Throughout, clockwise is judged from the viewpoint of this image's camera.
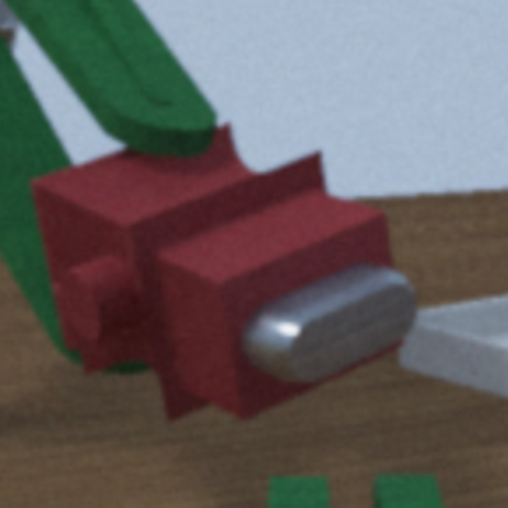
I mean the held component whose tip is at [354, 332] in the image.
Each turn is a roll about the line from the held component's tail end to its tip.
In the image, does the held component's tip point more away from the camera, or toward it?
Toward
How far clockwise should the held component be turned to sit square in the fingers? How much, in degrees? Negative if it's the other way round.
16.7
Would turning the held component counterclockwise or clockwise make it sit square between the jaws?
Clockwise
